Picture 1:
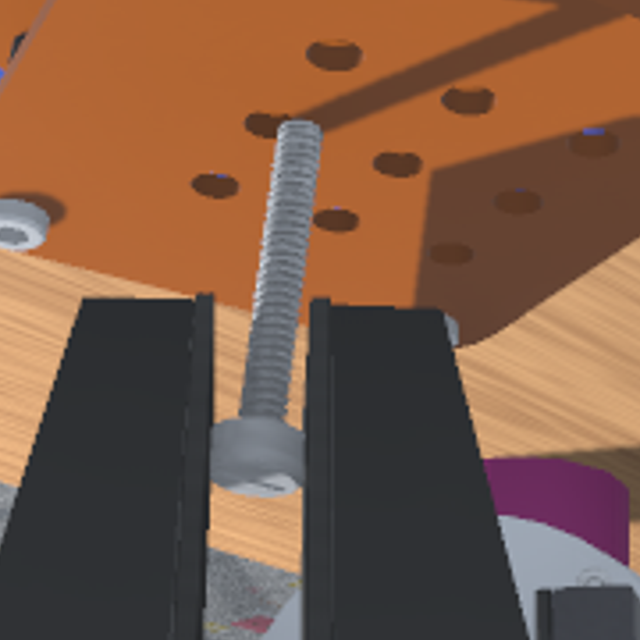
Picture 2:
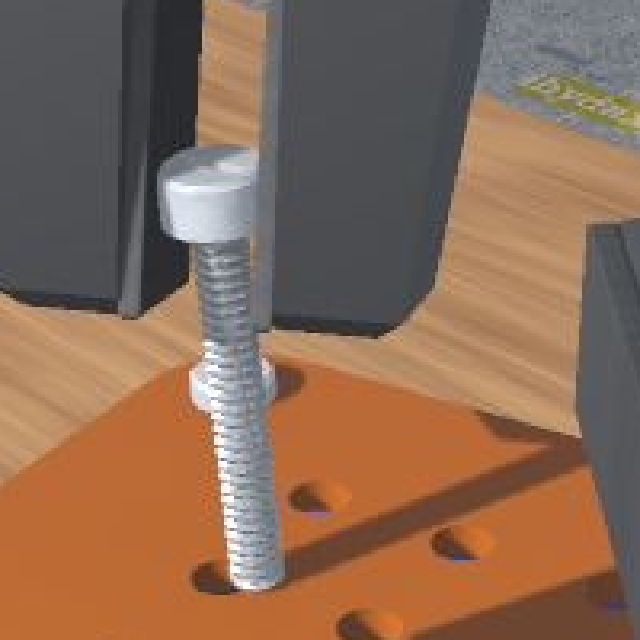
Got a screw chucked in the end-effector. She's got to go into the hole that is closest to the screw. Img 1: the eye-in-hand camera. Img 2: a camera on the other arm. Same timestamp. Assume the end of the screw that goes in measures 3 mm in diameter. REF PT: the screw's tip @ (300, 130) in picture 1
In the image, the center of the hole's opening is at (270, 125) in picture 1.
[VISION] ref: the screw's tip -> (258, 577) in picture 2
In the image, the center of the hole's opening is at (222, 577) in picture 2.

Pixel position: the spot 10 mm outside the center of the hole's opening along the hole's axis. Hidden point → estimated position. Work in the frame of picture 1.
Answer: (257, 262)
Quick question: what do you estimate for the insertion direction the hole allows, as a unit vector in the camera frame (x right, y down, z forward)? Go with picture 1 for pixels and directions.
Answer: [0.04, -0.94, 0.34]
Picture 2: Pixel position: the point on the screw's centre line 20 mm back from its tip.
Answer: (219, 239)
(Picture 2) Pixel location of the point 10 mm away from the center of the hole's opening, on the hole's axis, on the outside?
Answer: (210, 414)
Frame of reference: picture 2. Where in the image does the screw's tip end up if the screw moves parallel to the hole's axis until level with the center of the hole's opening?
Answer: (258, 580)
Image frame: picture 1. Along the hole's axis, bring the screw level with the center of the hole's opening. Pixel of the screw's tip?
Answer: (301, 127)
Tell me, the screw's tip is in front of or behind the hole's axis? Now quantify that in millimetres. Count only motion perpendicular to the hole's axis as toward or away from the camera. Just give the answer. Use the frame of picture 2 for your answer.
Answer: In front, 0.5 mm
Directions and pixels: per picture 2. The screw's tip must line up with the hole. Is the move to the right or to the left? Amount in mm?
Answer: Left, 1.9 mm
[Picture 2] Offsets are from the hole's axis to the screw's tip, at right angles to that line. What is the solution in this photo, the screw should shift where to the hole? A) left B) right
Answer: A
